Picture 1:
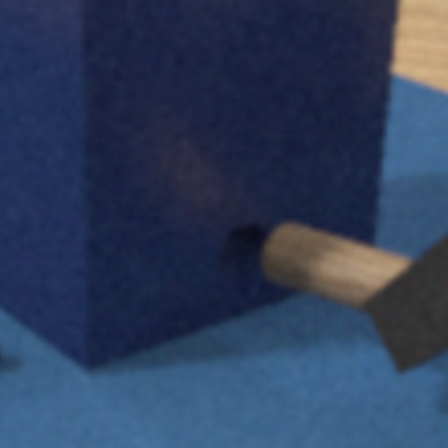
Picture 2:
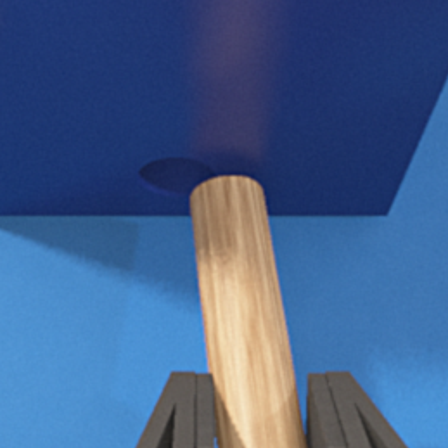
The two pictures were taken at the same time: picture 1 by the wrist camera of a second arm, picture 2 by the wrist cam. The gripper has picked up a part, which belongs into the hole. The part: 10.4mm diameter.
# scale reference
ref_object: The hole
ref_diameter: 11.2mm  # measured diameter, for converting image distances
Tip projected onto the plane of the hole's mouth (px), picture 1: (273, 248)
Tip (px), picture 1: (283, 253)
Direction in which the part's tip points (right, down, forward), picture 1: [-0.65, -0.31, 0.69]

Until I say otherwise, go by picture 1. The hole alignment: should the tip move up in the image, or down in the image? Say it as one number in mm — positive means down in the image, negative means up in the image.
+3.4
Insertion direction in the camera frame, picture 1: [-0.58, -0.43, 0.69]
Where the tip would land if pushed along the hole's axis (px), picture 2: (226, 180)

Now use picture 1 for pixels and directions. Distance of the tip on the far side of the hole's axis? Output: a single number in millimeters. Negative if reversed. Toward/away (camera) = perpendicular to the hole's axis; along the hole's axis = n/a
+6.2

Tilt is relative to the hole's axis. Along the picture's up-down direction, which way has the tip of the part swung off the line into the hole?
Downward

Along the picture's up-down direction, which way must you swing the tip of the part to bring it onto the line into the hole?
Upward
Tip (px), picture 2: (226, 197)
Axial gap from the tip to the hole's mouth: 2.7 mm
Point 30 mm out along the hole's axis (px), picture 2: (172, 387)
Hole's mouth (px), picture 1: (242, 254)
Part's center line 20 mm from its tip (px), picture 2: (244, 326)
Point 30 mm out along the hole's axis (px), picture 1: (366, 322)
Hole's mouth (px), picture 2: (176, 177)
